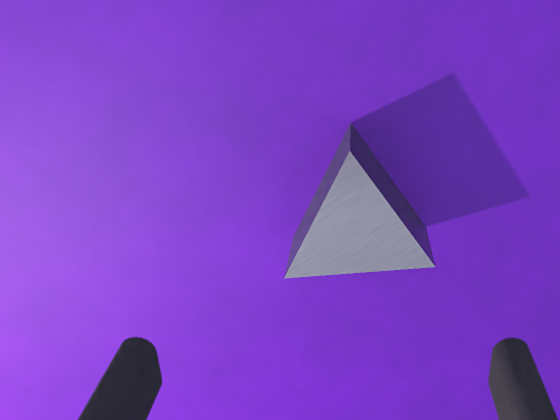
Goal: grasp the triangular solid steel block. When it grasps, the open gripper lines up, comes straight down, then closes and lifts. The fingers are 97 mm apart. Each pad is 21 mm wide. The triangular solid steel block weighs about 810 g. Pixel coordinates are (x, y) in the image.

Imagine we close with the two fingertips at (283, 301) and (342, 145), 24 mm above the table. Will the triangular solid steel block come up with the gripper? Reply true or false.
false
